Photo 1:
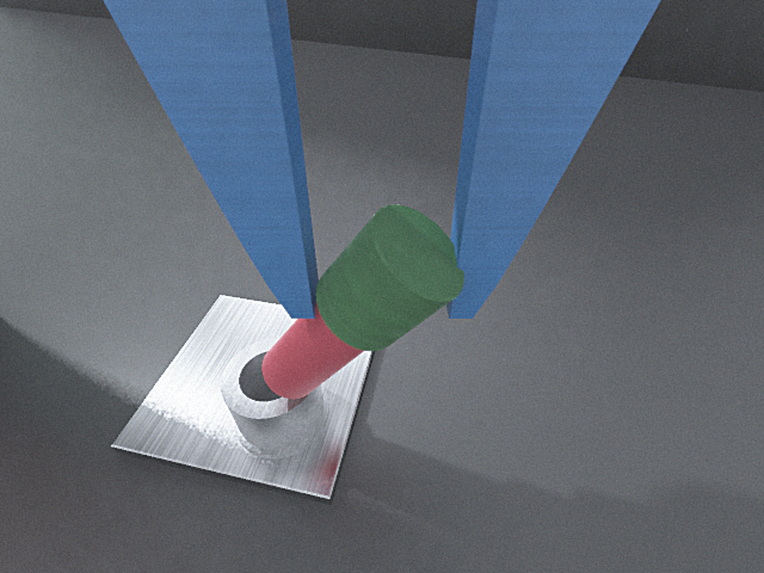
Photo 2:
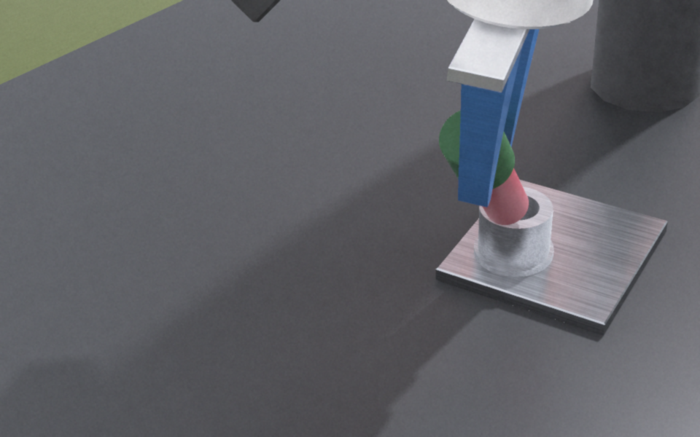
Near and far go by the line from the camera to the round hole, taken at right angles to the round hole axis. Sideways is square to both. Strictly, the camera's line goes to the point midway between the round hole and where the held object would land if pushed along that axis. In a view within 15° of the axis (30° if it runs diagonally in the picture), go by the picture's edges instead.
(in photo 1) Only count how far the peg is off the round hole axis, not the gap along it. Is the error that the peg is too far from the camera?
No

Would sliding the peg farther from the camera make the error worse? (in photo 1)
No

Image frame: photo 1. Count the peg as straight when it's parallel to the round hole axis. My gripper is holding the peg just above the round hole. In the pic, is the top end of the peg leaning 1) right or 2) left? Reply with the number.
1

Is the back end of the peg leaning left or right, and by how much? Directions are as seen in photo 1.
Right, 27°

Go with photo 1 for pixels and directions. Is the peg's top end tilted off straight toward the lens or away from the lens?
Toward the lens, 22 degrees.

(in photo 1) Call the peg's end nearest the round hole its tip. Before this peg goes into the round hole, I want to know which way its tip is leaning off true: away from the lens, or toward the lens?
Away from the lens

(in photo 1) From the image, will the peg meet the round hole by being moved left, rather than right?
Yes
